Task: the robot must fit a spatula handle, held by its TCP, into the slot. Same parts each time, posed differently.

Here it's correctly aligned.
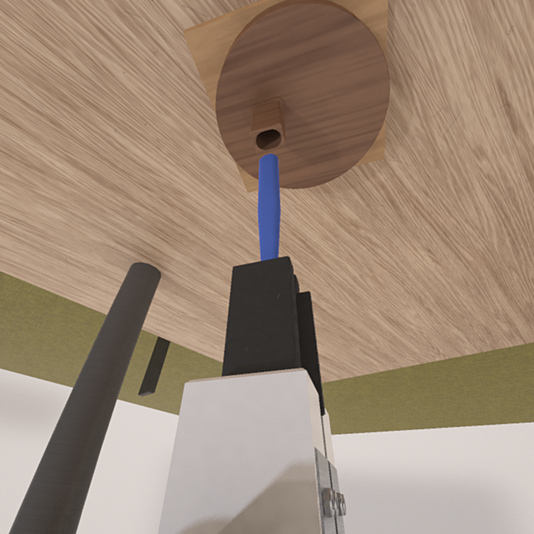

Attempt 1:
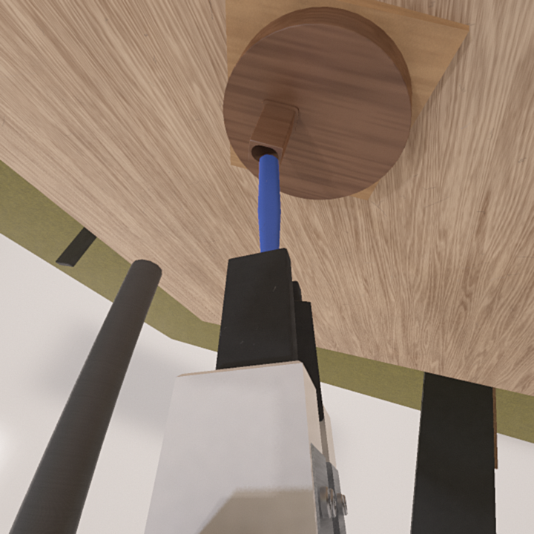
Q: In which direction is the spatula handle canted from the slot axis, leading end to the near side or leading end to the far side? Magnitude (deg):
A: far side, 15°
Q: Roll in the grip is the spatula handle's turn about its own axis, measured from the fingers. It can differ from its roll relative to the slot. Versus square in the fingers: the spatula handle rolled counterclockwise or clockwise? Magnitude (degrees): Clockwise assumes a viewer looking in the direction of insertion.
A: clockwise, 25°
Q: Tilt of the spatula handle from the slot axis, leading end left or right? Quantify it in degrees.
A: left, 10°
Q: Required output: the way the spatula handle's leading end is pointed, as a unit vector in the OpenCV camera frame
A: [0.00, -0.76, 0.65]

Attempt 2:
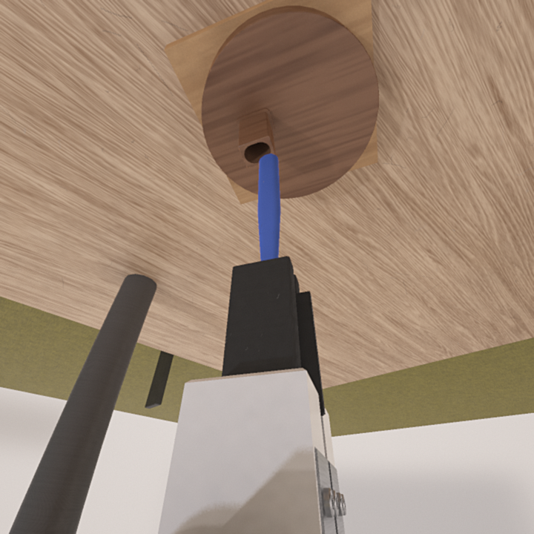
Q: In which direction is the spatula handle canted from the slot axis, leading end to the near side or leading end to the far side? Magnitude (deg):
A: near side, 1°
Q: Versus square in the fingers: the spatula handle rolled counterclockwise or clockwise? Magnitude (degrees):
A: 0°
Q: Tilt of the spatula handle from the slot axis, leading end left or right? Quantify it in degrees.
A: right, 2°
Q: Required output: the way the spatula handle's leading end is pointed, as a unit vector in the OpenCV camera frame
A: [0.00, -0.76, 0.65]

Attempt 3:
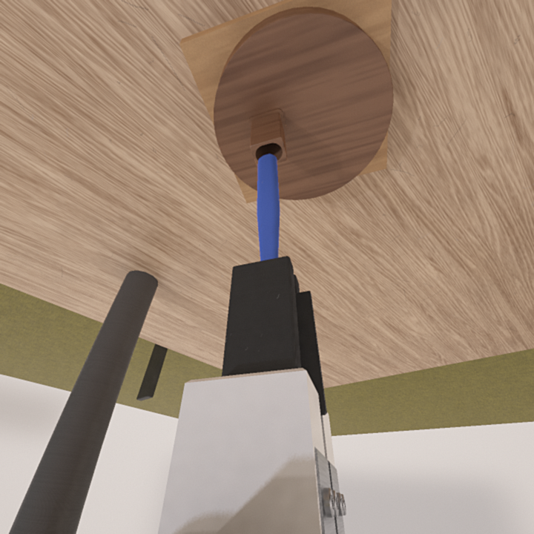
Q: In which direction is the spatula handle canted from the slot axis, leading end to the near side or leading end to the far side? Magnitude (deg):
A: 0°
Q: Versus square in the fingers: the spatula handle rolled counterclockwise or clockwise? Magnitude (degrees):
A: 0°
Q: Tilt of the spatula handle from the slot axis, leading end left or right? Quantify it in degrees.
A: 0°
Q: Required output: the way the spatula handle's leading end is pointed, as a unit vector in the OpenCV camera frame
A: [-0.01, -0.76, 0.65]

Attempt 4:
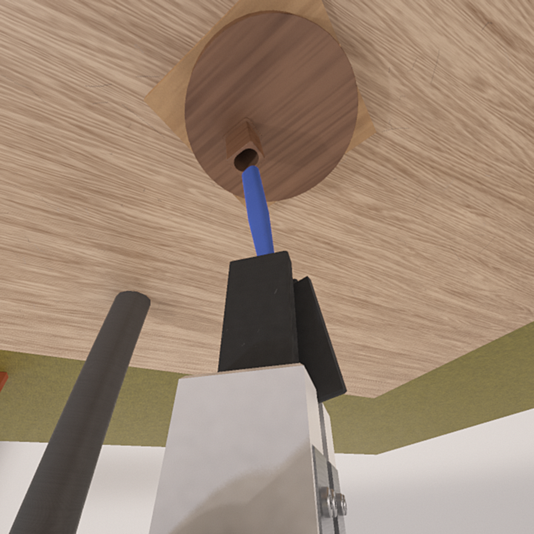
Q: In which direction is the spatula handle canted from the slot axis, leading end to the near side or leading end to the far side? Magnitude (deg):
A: 0°
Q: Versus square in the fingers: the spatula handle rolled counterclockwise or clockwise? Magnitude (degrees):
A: counterclockwise, 19°
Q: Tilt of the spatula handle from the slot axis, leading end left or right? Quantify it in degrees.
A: 0°
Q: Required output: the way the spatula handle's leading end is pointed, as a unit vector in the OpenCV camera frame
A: [-0.13, -0.69, 0.71]
